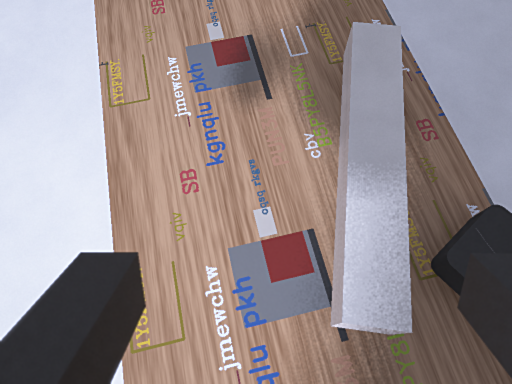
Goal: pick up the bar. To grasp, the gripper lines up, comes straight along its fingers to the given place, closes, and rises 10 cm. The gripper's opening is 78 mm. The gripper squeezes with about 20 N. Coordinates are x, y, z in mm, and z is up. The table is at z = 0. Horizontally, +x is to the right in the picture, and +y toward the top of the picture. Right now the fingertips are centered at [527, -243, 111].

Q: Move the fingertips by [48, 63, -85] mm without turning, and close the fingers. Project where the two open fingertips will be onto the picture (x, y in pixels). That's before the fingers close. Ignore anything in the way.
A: [295, 187] and [441, 187]

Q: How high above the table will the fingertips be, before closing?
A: 26 mm

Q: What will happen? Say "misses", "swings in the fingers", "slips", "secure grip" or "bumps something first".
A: secure grip

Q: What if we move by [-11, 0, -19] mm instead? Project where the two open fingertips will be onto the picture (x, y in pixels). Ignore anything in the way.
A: [127, 288] and [390, 289]

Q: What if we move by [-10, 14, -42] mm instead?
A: [156, 258] and [366, 258]

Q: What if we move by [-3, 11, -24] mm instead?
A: [161, 255] and [404, 256]

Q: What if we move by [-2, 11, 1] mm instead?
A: [142, 233] and [446, 233]

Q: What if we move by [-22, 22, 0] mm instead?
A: [72, 196] and [358, 197]

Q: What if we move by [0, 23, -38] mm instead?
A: [182, 232] and [393, 232]
